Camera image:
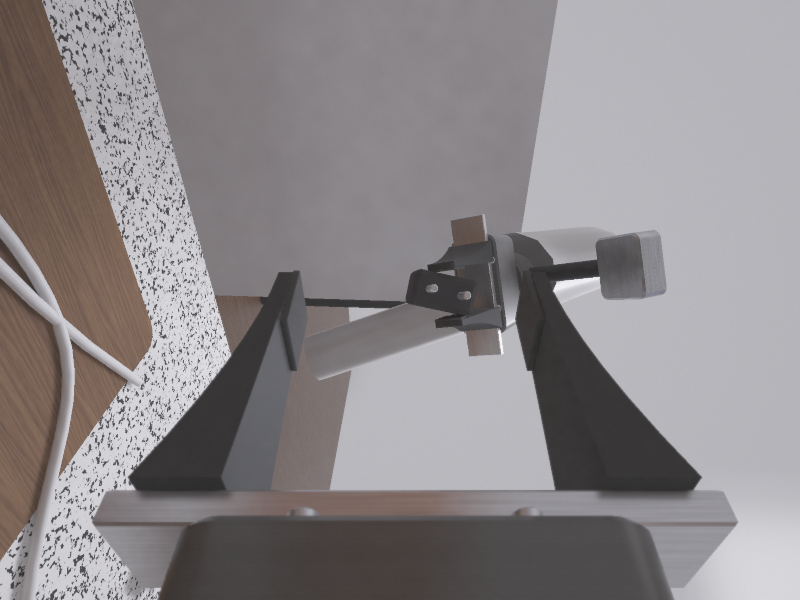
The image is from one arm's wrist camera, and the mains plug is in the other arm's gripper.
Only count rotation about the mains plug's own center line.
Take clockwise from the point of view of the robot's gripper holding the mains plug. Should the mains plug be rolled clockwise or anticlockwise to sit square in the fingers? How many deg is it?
20.3 deg clockwise
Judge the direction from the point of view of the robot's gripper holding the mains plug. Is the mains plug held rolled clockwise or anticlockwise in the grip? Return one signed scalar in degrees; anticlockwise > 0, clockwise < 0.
20.3
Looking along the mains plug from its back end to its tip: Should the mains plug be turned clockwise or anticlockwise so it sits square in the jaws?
clockwise
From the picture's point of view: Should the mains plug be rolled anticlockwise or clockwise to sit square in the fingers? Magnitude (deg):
20.3 deg anticlockwise
